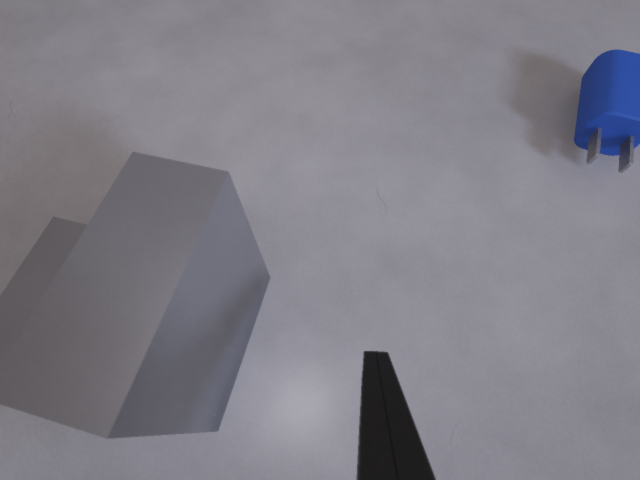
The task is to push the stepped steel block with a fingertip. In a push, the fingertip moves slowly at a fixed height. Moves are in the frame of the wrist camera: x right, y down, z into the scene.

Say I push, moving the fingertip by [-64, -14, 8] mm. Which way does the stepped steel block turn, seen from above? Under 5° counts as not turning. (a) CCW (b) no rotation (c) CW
b

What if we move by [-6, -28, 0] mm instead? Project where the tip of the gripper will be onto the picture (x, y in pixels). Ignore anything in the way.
[349, 250]

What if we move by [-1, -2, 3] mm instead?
[367, 349]

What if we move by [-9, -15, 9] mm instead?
[337, 297]

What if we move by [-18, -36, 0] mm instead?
[302, 220]
